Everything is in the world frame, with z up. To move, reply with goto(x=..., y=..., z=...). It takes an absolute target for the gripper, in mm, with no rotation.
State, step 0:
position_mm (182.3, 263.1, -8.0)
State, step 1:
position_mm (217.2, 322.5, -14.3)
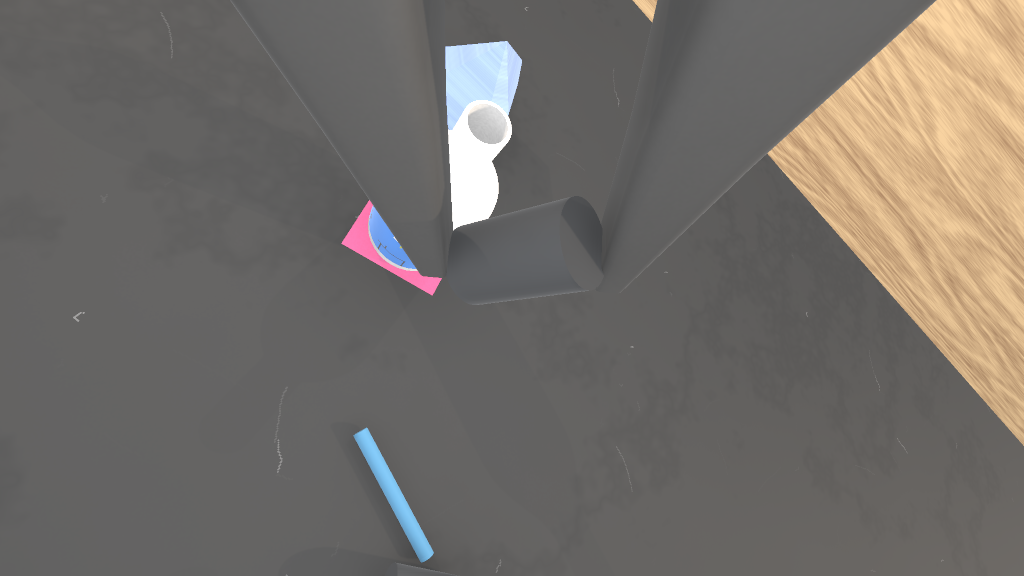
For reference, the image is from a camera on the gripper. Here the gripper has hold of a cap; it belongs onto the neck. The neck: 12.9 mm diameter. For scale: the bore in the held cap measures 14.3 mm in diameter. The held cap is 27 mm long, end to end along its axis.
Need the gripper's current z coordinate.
-14.3 mm
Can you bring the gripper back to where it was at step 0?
goto(x=182.3, y=263.1, z=-8.0)
